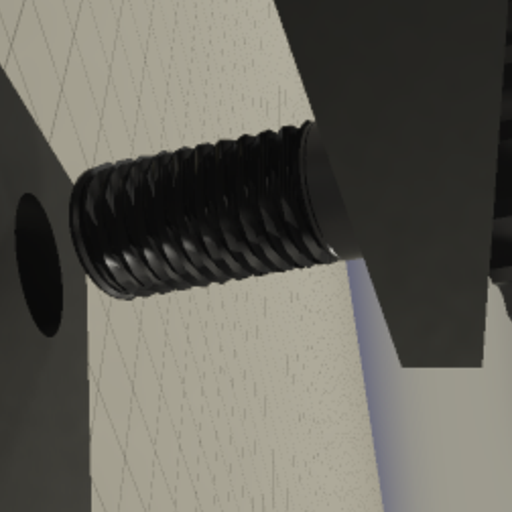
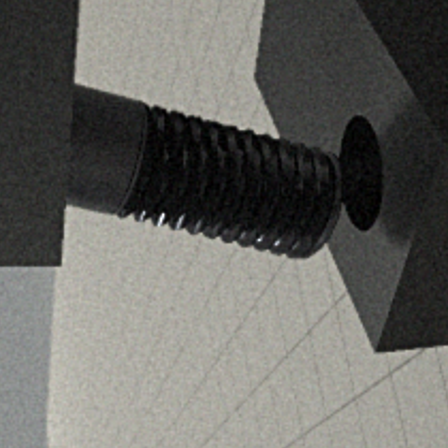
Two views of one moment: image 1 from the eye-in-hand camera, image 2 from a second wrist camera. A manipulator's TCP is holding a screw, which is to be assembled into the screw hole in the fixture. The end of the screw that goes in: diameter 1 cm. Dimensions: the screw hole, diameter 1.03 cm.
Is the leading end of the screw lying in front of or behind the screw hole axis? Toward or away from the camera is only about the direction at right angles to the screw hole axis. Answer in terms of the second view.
In front
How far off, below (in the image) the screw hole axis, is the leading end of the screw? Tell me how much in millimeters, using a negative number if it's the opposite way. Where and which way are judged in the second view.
+2.5
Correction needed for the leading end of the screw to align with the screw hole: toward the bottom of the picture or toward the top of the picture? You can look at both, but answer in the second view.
Up
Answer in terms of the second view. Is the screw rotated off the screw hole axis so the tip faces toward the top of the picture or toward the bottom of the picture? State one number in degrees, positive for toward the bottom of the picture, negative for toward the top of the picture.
+18
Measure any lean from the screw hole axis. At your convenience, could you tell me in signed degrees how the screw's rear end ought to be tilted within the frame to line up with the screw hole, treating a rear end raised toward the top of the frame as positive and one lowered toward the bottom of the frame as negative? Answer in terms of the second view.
-18°
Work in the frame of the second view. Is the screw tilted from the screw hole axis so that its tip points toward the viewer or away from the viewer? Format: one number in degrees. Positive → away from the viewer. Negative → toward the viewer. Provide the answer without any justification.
+9
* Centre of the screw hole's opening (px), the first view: (40, 265)
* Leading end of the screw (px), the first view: (108, 234)
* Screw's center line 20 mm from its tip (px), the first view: (360, 185)
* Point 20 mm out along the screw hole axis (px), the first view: (321, 237)
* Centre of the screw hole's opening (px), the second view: (359, 173)
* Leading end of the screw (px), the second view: (316, 206)
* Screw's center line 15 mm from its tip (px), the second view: (157, 166)
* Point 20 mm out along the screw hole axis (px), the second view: (137, 195)
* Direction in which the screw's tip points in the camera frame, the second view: [0.95, 0.19, 0.24]
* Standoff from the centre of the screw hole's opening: 4.6 mm
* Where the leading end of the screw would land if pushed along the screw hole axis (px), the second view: (366, 201)
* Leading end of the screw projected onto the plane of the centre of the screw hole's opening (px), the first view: (44, 240)
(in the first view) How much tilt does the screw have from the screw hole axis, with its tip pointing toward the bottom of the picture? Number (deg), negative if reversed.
+4
